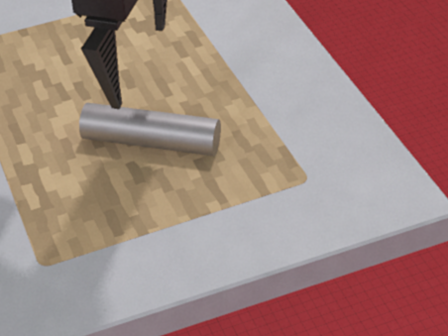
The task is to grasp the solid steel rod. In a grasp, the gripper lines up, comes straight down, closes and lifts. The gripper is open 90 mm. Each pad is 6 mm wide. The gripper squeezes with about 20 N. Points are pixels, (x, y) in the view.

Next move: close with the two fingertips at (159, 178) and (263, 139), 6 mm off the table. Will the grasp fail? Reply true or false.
true
